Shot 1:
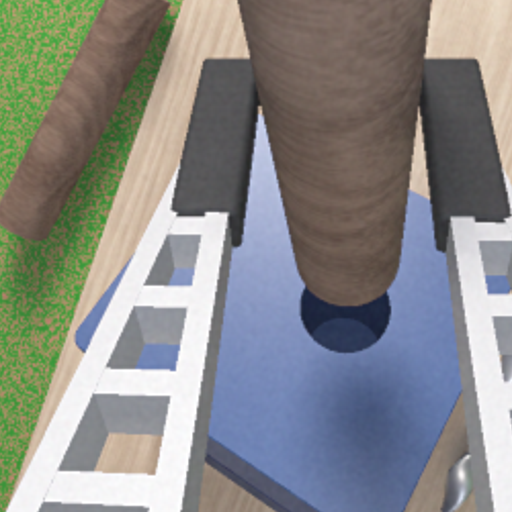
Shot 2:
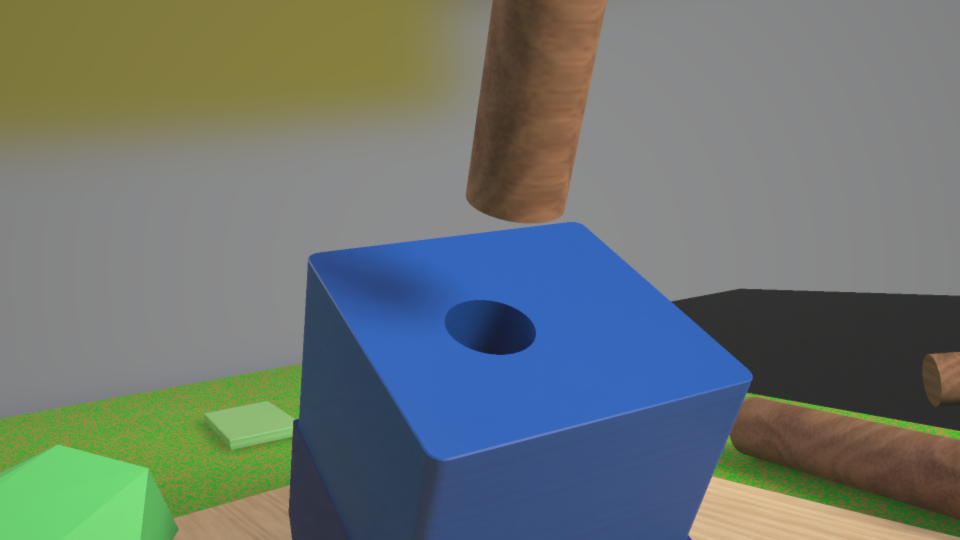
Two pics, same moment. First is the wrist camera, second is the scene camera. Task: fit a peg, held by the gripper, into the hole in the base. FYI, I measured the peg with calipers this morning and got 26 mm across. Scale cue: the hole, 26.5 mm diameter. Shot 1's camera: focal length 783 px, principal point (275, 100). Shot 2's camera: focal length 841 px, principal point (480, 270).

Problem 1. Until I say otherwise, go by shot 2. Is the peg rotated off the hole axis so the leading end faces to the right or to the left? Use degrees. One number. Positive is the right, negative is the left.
1.4

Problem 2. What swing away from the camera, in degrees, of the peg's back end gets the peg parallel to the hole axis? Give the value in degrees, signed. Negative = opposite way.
-2.6

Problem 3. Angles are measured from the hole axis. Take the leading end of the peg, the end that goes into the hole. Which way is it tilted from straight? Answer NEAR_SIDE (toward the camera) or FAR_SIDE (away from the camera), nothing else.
NEAR_SIDE
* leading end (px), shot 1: (347, 254)
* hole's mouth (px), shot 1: (345, 307)
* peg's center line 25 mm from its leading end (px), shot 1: (345, 215)
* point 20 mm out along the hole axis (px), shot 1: (345, 283)
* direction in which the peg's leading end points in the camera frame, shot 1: [0.10, 0.51, 0.85]
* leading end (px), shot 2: (515, 201)
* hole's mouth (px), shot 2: (490, 326)
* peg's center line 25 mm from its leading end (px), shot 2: (530, 108)
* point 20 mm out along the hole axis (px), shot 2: (502, 266)
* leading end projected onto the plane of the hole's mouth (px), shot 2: (490, 326)
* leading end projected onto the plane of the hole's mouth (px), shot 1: (345, 306)

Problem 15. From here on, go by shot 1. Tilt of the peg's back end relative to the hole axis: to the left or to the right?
left

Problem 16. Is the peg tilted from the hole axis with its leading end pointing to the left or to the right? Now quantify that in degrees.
1.6 deg right
